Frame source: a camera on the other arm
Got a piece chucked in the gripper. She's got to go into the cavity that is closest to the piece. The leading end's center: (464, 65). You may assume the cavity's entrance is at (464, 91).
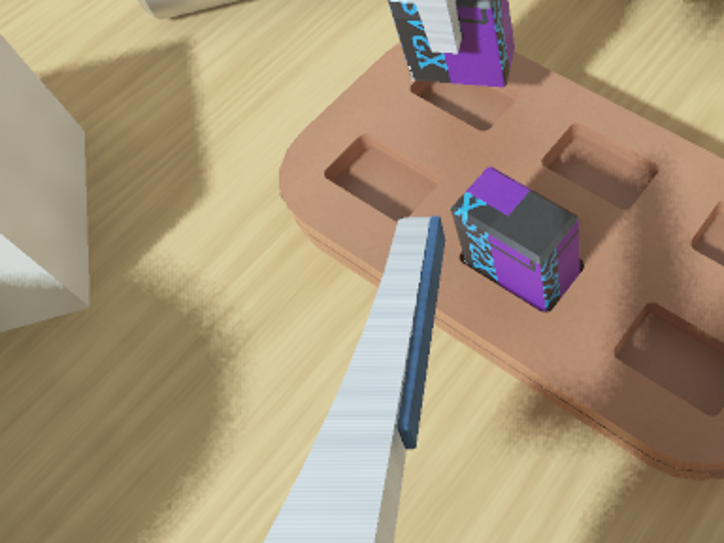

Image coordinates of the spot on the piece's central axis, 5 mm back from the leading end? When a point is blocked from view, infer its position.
(460, 48)

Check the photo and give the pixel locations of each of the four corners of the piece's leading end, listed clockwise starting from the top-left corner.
(426, 44), (511, 50), (503, 87), (416, 80)

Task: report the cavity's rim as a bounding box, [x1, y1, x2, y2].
[406, 51, 522, 133]

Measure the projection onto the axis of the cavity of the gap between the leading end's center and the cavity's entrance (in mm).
9 mm

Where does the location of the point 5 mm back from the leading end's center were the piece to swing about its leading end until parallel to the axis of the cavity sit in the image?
(460, 47)

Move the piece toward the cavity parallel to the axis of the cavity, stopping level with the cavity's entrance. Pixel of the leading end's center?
(469, 93)

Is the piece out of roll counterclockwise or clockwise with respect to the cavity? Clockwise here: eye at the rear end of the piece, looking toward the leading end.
Counterclockwise

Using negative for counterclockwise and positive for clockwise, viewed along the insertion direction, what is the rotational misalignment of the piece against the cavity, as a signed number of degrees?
-27.3°

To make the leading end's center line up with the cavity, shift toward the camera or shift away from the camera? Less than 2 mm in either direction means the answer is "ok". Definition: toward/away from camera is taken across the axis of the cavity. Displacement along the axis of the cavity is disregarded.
ok

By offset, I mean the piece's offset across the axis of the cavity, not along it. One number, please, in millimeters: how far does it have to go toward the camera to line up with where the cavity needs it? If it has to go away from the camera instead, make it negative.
-1 mm

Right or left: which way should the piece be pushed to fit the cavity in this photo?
It should be pushed to the left.

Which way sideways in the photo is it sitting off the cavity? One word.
right
